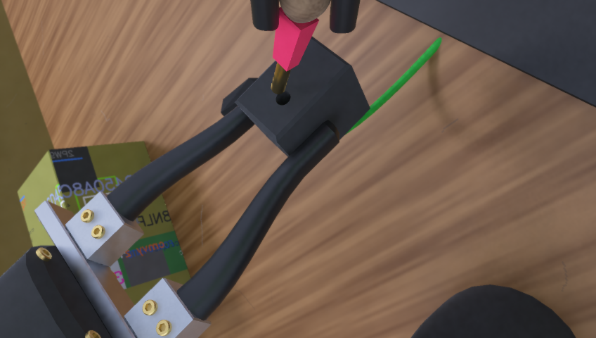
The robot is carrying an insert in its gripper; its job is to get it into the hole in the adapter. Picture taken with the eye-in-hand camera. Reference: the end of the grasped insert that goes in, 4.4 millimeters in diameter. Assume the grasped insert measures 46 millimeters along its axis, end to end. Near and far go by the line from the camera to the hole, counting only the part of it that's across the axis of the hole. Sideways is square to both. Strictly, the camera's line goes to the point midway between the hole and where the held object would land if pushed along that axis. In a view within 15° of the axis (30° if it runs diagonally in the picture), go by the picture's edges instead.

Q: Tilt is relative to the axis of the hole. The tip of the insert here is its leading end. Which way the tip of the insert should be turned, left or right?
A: It should be turned to the right.

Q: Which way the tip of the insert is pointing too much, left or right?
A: It points too much to the left.

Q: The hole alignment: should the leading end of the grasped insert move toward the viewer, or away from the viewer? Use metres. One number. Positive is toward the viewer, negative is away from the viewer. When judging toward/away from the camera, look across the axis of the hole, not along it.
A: 0.002

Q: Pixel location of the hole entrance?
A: (283, 98)

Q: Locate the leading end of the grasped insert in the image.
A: (277, 89)

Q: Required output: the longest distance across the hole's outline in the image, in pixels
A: 16

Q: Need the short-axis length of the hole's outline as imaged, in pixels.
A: 13

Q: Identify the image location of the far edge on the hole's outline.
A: (279, 93)

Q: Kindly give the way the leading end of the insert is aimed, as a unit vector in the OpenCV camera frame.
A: [-0.21, 0.50, 0.84]

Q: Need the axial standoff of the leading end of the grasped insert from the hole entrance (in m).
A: 0.002

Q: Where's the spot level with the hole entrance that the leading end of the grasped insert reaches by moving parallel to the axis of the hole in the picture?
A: (280, 93)

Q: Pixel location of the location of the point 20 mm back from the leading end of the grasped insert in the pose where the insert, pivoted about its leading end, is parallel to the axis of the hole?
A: (251, 53)
